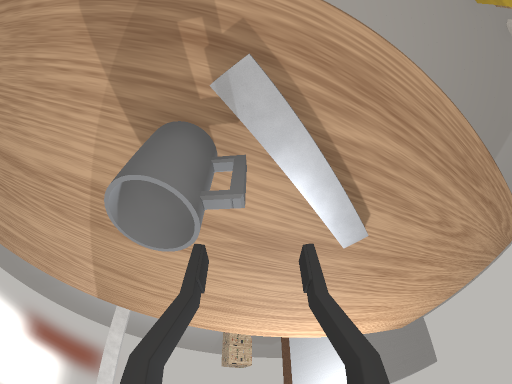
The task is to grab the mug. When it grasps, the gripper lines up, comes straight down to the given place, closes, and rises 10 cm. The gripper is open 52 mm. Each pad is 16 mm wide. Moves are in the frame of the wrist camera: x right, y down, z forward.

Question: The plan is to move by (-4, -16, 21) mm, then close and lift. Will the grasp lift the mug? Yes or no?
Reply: No

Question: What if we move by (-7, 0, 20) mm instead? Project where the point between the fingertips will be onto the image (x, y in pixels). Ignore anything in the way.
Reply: (243, 245)

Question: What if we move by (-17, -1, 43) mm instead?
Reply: (232, 235)

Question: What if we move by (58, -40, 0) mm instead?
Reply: (355, 181)

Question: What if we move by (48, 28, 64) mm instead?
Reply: (310, 262)

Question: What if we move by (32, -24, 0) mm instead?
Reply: (312, 210)

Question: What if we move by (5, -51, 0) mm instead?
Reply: (262, 159)

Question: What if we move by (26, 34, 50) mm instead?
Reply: (286, 276)

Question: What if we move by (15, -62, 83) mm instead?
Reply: (271, 161)
